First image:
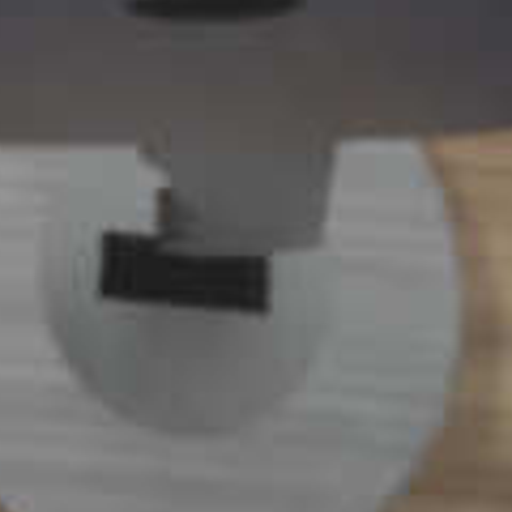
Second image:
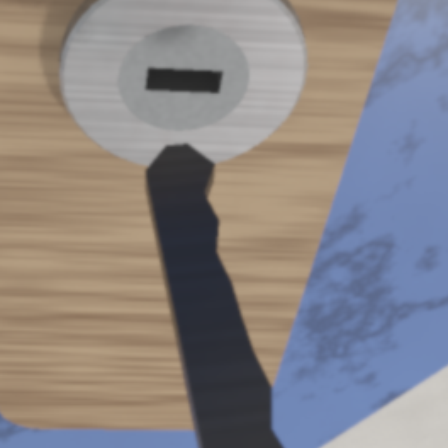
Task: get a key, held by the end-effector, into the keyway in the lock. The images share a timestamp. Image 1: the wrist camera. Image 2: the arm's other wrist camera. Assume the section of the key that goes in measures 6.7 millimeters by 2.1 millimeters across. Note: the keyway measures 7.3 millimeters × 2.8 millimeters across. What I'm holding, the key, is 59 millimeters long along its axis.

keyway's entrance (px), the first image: (184, 272)
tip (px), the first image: (232, 227)
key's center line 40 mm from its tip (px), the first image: (218, 46)
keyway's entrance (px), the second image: (183, 80)
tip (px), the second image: (176, 152)
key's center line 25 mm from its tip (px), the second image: (230, 376)
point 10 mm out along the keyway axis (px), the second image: (191, 151)
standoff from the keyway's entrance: 9.4 mm
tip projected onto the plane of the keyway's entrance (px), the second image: (170, 86)
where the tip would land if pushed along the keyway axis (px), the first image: (213, 253)
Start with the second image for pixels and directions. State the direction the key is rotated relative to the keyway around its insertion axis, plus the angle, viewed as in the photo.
counterclockwise, 5°
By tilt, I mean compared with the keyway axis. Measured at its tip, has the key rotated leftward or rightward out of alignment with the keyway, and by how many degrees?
Leftward, 6°
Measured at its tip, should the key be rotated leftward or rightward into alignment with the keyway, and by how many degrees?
Rightward, 6°
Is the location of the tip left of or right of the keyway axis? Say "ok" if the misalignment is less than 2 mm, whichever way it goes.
ok
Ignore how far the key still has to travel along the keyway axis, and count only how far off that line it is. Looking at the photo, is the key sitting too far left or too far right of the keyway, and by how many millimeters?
Too far left, 1.4 mm
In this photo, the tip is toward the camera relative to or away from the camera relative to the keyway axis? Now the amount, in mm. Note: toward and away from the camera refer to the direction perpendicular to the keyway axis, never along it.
away, 0.6 mm
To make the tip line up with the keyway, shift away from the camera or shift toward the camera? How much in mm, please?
toward, 0.6 mm
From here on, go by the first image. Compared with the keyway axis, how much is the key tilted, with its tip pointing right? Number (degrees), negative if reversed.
6
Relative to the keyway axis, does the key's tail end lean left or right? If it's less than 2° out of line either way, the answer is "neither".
left
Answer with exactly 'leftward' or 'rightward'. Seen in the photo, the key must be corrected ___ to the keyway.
leftward
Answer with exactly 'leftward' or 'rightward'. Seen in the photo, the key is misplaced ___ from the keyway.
rightward
